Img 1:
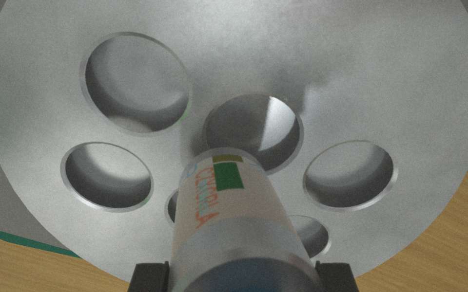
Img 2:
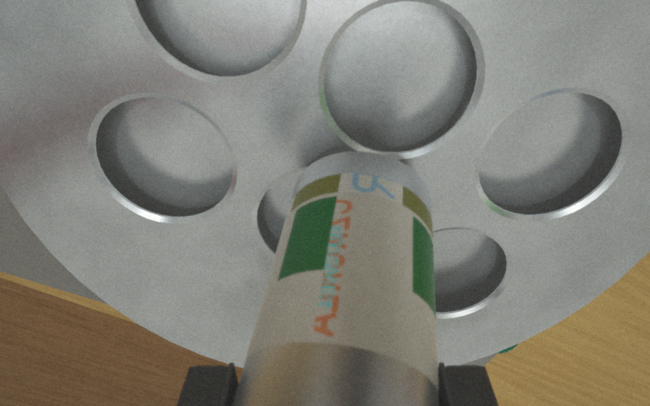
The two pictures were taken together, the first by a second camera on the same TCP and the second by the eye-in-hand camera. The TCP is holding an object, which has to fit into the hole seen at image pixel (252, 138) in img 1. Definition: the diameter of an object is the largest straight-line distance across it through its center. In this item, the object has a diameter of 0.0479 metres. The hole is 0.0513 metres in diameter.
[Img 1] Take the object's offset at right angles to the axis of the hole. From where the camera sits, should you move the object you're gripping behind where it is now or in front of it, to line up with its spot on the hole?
In front
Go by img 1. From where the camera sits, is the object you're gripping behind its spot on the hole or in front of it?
Behind
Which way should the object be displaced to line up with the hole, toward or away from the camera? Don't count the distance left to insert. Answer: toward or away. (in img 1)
toward
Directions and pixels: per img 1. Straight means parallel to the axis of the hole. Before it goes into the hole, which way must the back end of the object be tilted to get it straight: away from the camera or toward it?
The back end must be tilted 13.1° away from the camera.
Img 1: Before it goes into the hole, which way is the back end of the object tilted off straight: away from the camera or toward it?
The back end is tilted 13.1° toward the camera.
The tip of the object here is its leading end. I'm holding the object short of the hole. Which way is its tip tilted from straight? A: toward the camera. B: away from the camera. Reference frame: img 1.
B
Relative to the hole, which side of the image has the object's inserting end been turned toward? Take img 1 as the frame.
Left
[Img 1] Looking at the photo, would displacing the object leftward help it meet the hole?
No
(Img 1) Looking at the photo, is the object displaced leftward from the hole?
Yes
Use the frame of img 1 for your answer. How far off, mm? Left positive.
15.8 mm
